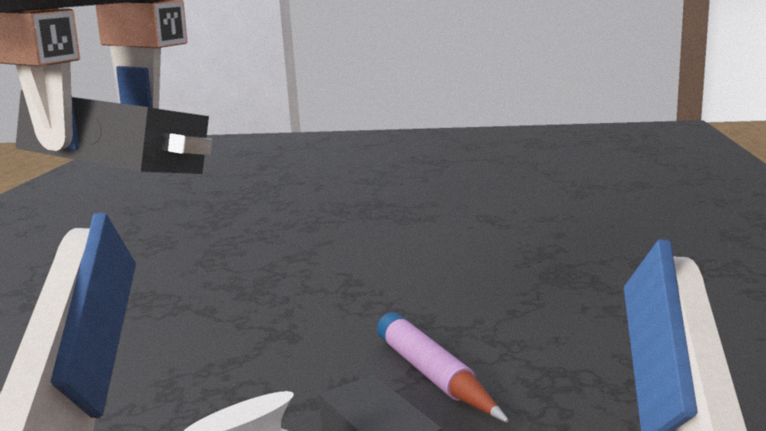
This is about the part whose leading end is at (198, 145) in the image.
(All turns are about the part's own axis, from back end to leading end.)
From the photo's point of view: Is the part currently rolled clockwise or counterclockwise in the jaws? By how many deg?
Clockwise, 16 deg
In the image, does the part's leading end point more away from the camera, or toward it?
Toward
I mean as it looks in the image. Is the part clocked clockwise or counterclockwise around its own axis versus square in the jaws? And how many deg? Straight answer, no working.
Clockwise, 16 deg
